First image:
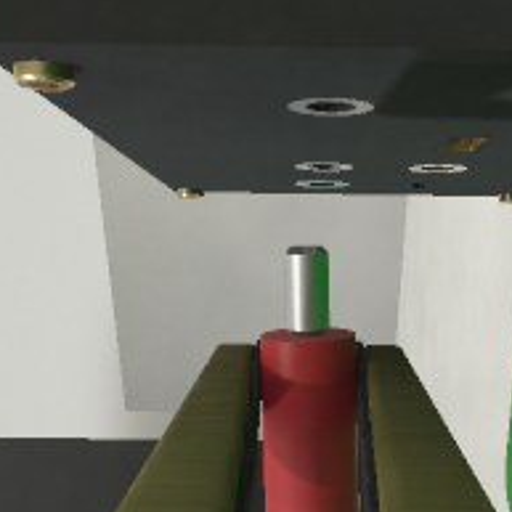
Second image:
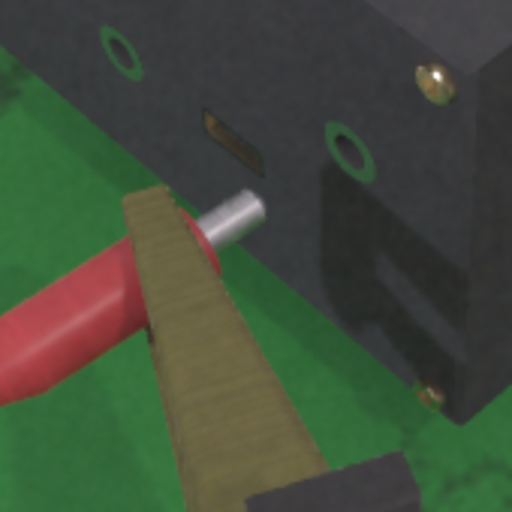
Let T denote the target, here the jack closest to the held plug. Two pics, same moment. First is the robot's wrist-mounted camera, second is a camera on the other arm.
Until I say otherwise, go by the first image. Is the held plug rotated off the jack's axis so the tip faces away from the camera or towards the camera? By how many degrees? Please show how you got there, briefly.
If it were straight, the held plug would be seen about 87° from end-on
It's seen about 93° from end-on
Its rear end leans 93 - 87 = 6° away from the camera, so its tip points towards the camera
Answer: 6° towards

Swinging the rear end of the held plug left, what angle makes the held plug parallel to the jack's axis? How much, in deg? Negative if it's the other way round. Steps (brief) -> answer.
Tip at (306, 246)
30 mm back along its center line: (311, 482)
If it were straight, that would be at (302, 489)
The difference has a component of 8.8 px right
At about 7.99 px/mm, that's 8.8 / 7.99 = 1.1 mm
Its rear end leans asin(1.1 / 30) = 2° that way, so its tip points left
Answer: 2
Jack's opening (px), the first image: (330, 106)
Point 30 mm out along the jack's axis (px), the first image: (327, 351)
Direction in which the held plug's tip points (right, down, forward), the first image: [-0.02, -0.99, -0.10]
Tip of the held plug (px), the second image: (258, 202)
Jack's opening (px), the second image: (350, 152)
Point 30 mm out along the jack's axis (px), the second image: (196, 269)
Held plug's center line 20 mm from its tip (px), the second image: (143, 277)
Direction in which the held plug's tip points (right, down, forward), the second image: [0.79, -0.52, 0.32]
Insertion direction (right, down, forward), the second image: [0.72, -0.56, 0.40]
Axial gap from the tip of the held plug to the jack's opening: 17.1 mm
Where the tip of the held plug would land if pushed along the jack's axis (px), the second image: (345, 136)
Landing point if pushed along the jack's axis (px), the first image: (308, 107)
